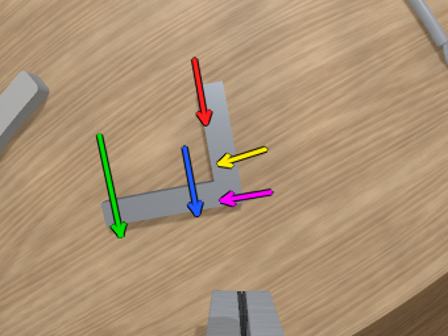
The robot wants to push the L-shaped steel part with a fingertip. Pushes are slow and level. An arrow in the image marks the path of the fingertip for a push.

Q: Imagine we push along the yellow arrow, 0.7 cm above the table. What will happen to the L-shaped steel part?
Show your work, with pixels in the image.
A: The push goes from [265, 149] to [219, 163].
In the image, it goes mostly left.
The center of mass is at [189, 173].
The push's line passes through the center of mass.
Pushing left, through the center of mass, slides it with almost no turn.
Answer: It slides along with almost no turn.
